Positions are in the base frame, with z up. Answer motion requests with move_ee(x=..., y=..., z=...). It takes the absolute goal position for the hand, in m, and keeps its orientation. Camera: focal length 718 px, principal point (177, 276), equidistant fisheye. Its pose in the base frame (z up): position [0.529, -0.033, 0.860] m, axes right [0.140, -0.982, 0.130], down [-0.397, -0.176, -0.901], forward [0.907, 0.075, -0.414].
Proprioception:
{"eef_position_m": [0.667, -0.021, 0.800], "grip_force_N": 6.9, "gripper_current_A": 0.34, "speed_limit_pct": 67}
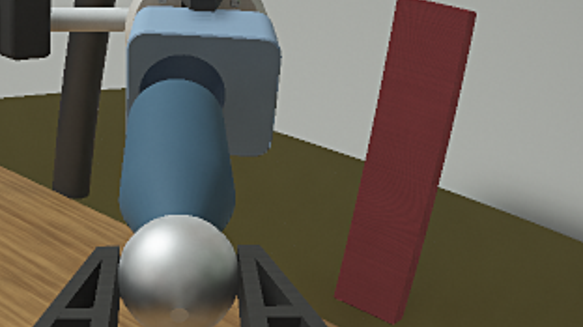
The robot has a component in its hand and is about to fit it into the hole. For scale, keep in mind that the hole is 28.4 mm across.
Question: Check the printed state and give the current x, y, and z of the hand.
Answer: [0.667, -0.021, 0.800]
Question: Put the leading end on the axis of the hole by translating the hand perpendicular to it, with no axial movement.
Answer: move_ee(x=0.668, y=-0.022, z=0.796)
